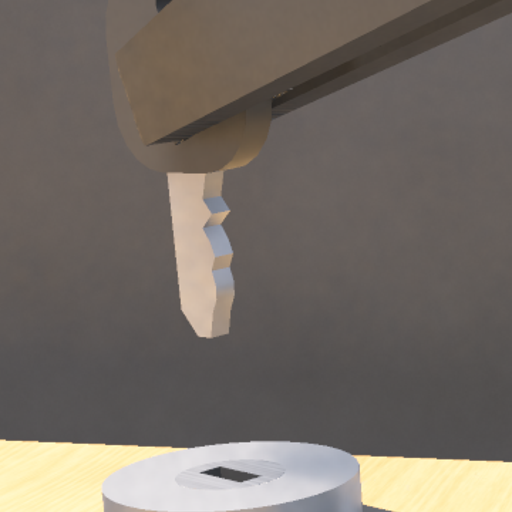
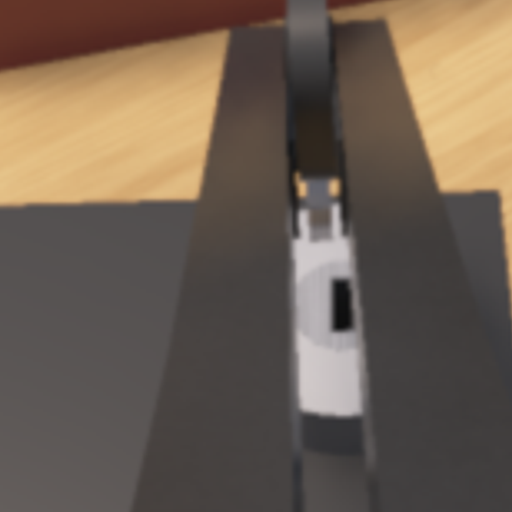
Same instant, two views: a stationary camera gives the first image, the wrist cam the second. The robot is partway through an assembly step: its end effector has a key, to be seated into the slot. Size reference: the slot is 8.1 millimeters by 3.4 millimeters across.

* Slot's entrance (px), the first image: (230, 474)
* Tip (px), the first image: (213, 334)
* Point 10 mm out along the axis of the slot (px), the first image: (222, 394)
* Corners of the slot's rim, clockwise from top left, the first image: (198, 473), (220, 466), (262, 476), (240, 482)
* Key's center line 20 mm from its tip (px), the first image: (196, 162)
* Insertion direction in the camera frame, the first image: [0.09, 0.95, 0.28]
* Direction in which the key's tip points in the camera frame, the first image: [0.10, 0.96, 0.28]
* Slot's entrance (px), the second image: (344, 304)
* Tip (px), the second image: (321, 233)
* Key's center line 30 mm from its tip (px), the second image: (310, 58)
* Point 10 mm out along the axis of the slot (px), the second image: (342, 257)
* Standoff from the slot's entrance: 18 mm
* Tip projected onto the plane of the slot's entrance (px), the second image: (326, 319)
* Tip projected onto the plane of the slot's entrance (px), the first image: (227, 481)

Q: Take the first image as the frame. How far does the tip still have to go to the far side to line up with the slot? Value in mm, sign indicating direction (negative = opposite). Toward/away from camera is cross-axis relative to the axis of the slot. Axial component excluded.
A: 3

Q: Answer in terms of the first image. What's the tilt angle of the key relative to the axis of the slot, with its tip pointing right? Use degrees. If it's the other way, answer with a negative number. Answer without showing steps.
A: 0

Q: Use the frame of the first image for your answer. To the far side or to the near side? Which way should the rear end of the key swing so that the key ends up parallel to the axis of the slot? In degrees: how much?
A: 0 deg

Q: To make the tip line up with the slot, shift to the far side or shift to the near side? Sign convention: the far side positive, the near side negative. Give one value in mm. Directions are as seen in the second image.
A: 2

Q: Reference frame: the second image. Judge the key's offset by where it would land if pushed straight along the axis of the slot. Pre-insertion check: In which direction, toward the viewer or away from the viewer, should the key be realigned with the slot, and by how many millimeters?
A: Away from the viewer, 2 mm
